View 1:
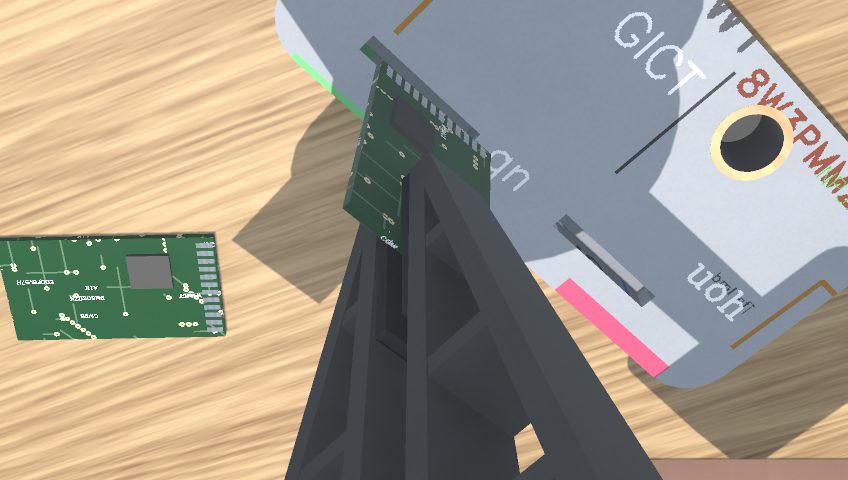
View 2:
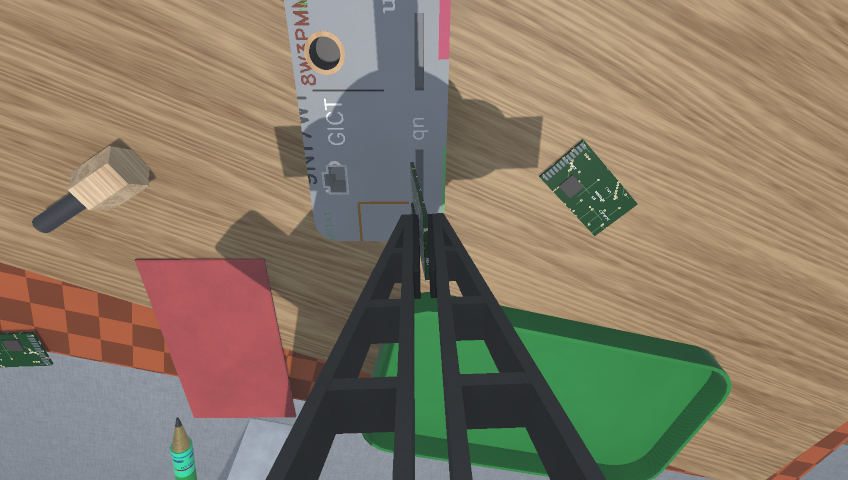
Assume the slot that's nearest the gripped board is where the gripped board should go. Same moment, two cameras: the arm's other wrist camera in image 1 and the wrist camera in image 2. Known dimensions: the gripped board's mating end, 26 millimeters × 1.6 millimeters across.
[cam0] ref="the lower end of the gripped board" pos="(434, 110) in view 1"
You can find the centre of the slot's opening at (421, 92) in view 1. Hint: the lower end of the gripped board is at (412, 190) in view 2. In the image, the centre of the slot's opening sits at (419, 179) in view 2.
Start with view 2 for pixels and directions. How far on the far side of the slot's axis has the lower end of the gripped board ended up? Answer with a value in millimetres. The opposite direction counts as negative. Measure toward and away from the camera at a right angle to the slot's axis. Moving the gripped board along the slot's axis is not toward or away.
-0.2
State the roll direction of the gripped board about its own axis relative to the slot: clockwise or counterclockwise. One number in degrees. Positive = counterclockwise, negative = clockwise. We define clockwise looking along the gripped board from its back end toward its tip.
2.0
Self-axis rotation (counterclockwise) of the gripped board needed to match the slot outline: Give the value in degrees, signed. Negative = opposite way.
-2.0
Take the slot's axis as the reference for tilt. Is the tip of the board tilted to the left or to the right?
The tip is tilted to the left.
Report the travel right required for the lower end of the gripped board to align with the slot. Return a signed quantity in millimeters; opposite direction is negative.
2.9
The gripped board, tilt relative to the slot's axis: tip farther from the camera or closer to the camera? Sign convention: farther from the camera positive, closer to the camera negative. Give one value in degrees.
-1.0
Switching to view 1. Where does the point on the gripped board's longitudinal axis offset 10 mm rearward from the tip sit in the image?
(431, 136)
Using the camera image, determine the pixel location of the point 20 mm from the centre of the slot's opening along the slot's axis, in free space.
(423, 137)
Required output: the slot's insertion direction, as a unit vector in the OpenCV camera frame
[-0.01, -0.50, 0.87]
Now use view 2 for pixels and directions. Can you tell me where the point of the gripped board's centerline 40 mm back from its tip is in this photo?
(423, 238)
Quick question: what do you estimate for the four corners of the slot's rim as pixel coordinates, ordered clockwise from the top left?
(415, 149), (423, 149), (423, 207), (415, 207)
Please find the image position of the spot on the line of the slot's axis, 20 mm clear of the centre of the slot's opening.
(420, 197)
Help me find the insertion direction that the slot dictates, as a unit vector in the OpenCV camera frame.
[-0.01, -0.50, 0.87]
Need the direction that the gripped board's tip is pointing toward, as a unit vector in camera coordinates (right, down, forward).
[-0.11, -0.51, 0.85]
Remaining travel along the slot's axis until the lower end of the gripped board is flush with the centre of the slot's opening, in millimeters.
13.1 mm
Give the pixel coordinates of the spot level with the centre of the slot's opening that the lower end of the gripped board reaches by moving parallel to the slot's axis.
(413, 179)
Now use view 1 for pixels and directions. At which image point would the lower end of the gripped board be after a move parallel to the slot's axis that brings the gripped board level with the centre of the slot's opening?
(432, 82)
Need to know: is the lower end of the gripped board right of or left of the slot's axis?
right
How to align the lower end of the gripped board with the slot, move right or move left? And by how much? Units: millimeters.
left, 2.3 mm
